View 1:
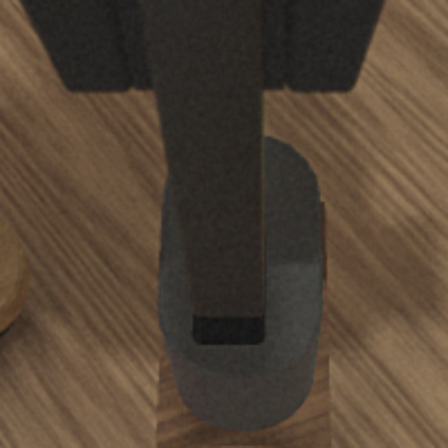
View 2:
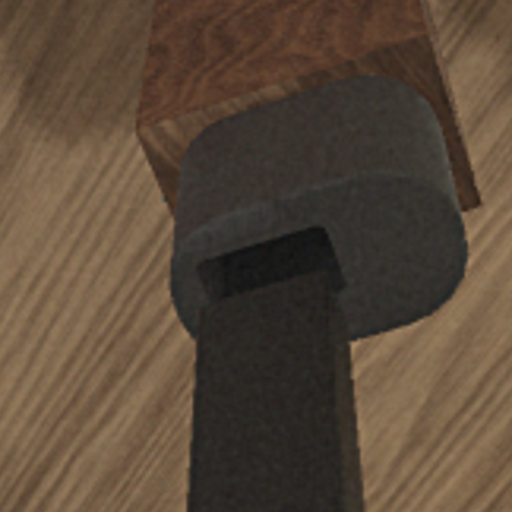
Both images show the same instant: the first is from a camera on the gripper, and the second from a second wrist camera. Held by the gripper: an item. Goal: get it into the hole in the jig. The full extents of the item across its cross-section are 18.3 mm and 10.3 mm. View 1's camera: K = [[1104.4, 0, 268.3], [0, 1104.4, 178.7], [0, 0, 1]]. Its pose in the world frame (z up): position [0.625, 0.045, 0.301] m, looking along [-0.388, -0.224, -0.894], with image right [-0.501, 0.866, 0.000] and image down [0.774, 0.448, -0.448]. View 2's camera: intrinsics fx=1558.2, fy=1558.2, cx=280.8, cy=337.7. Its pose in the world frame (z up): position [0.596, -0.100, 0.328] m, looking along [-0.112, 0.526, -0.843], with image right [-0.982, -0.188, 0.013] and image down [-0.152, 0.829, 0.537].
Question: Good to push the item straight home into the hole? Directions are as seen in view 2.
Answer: Yes. It's lined up and straight, so guide it straight in.
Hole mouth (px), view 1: (229, 285)
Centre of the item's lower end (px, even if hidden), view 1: (229, 260)
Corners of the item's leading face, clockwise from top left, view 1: (201, 209), (259, 209), (259, 314), (198, 314)
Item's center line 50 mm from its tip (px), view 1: (215, 83)
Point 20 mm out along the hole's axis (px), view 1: (224, 234)
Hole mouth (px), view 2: (271, 276)
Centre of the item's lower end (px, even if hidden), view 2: (273, 315)
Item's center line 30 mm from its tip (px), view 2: (275, 448)
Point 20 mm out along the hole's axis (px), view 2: (272, 354)
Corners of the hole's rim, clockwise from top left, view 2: (192, 263), (323, 222), (348, 289), (220, 328)
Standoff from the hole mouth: 10.0 mm
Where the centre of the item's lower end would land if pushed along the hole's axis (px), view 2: (272, 278)
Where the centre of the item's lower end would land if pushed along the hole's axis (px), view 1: (231, 284)
